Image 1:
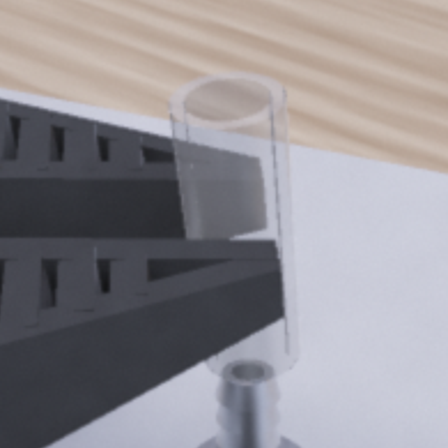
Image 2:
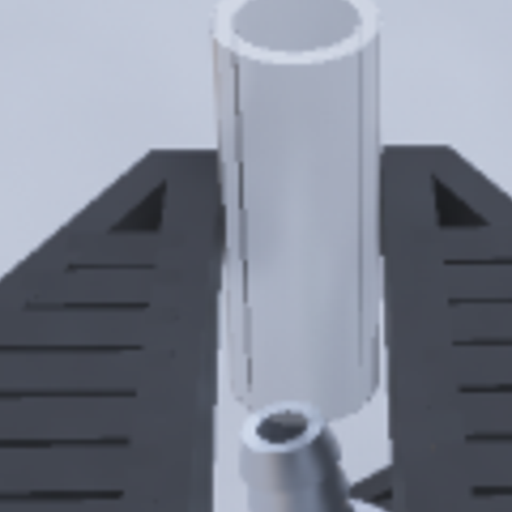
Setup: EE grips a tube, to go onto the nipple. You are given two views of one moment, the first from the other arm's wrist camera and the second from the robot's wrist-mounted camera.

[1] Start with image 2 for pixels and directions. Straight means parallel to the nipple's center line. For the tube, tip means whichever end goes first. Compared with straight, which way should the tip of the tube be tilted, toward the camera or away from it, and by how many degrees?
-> Toward the camera, 6°
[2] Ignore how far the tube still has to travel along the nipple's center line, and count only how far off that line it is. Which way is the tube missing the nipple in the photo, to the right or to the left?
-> It's missing it to the right.
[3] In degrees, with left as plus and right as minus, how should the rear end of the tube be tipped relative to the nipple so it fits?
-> +9°
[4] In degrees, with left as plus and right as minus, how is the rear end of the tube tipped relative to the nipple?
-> -9°
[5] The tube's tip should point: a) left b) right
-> b
